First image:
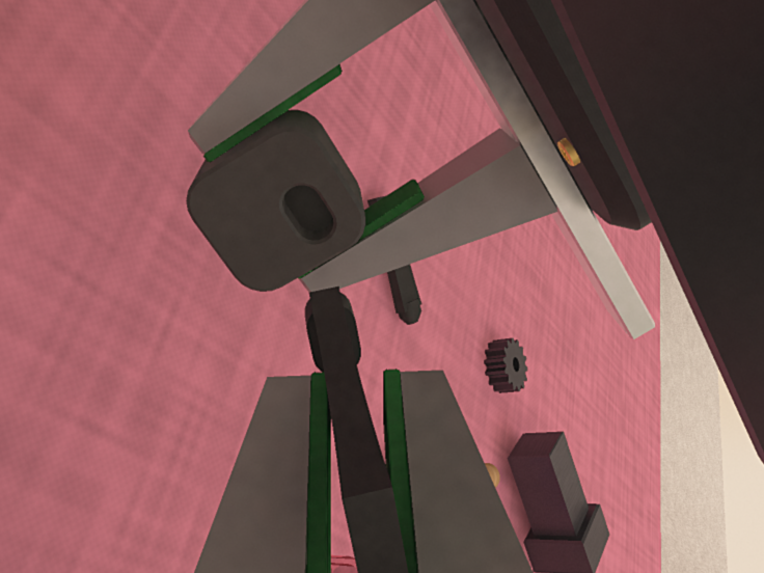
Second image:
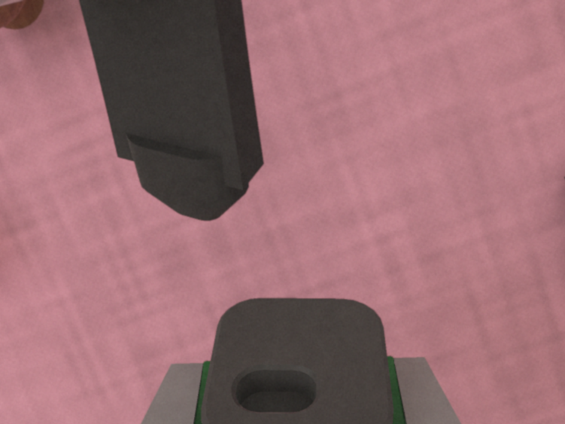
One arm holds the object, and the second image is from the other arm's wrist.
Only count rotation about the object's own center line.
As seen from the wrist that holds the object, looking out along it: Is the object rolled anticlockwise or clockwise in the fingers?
Anticlockwise
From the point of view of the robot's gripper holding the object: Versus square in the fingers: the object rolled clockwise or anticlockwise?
Anticlockwise
